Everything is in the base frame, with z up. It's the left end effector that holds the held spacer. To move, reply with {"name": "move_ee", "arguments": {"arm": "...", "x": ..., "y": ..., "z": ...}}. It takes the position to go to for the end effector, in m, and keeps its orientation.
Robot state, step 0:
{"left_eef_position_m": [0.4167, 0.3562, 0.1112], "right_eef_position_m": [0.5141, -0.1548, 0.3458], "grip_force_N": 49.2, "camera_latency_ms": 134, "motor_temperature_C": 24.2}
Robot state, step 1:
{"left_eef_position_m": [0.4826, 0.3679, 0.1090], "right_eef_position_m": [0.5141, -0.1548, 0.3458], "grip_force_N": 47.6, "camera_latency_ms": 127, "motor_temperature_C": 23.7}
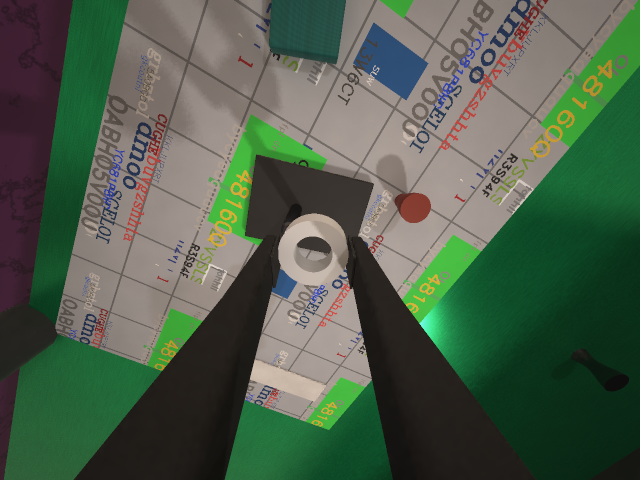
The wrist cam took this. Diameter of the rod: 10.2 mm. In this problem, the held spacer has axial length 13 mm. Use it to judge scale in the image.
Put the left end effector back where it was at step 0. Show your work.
Now at [0.4826, 0.3679, 0.1090]
Move by [-0.0659, -0.0117, 0.0022]
x: 0.4826 - 0.0659 = 0.4167
y: 0.3679 - 0.0117 = 0.3562
z: 0.1090 + 0.0022 = 0.1112
Final answer: {"name": "move_ee", "arguments": {"arm": "left", "x": 0.4167, "y": 0.3562, "z": 0.1112}}
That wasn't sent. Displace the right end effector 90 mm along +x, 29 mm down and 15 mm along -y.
{"name": "move_ee", "arguments": {"arm": "right", "x": 0.6041, "y": -0.1698, "z": 0.3168}}
